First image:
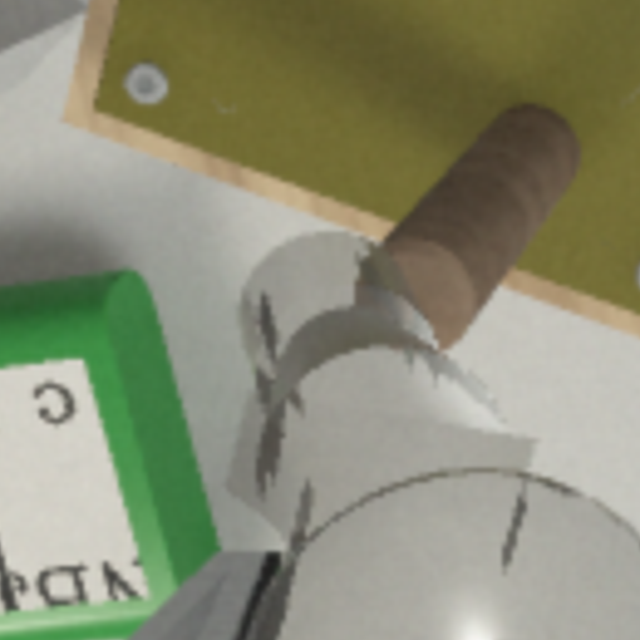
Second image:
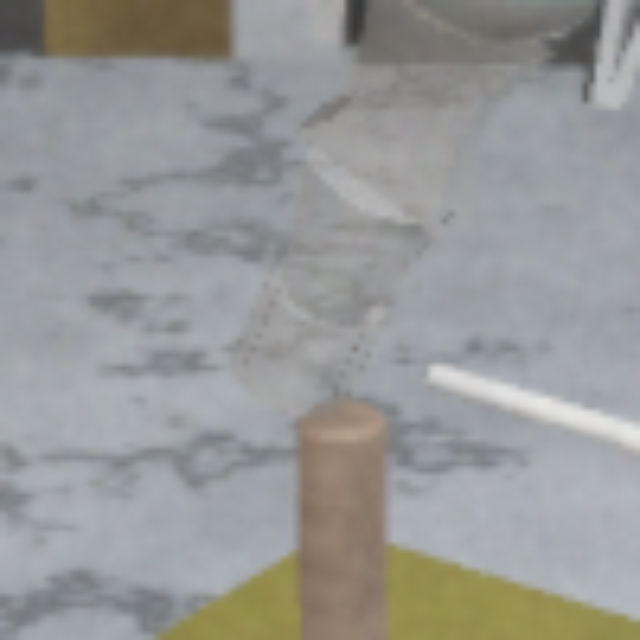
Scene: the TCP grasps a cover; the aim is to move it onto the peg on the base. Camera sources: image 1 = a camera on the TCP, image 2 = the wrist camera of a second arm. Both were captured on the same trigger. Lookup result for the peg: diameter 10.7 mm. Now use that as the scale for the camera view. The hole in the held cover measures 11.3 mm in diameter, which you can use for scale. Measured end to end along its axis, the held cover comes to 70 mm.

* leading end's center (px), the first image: (326, 312)
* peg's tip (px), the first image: (411, 301)
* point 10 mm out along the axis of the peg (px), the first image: (381, 339)
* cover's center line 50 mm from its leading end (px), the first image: (433, 592)
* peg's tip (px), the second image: (341, 415)
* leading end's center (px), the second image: (289, 381)
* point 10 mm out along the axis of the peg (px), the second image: (340, 338)
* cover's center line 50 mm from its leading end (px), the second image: (447, 33)
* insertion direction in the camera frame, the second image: [-0.03, 0.95, 0.32]
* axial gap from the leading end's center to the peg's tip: 3.8 mm
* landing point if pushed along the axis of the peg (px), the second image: (289, 409)
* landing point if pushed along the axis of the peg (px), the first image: (338, 298)

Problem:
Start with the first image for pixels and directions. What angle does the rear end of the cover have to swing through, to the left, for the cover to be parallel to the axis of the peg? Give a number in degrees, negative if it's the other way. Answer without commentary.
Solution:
24

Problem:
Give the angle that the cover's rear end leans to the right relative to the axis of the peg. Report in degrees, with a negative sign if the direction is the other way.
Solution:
24

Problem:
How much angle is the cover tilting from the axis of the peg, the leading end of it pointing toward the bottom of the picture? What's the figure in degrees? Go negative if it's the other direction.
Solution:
-4

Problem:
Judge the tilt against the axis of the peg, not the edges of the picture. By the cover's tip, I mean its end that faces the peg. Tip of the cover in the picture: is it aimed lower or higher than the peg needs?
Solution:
higher
